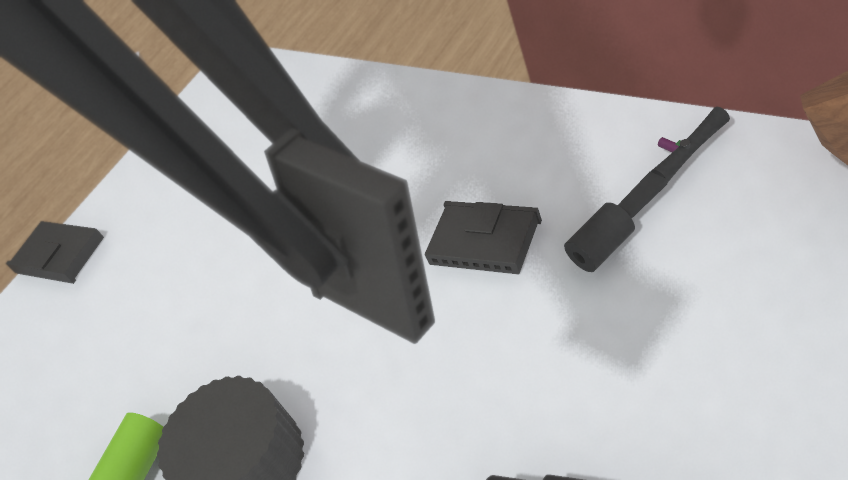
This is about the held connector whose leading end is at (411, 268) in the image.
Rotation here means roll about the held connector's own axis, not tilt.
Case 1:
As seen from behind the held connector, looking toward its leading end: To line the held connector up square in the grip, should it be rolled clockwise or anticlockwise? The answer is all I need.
clockwise
